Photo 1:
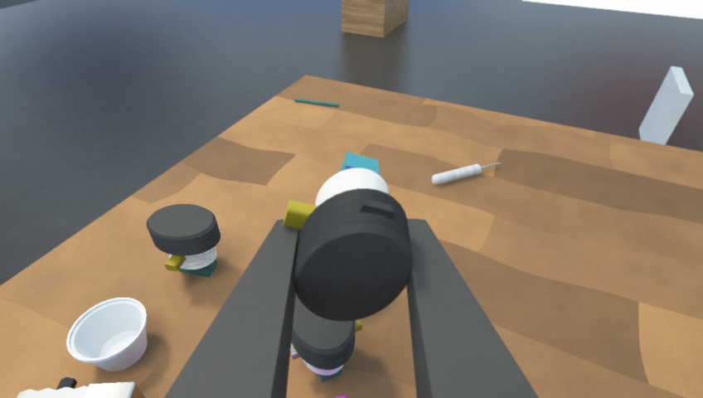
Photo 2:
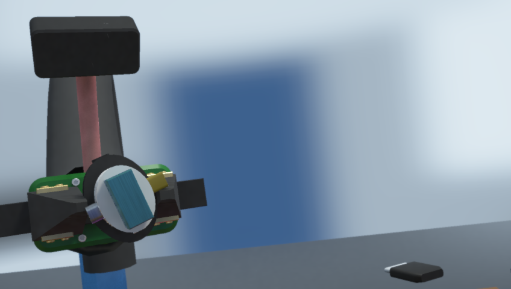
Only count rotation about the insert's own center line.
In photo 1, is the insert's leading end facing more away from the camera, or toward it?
Away
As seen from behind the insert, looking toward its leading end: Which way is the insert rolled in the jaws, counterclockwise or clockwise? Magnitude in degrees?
Clockwise, 18 degrees
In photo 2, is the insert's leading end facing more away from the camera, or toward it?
Toward
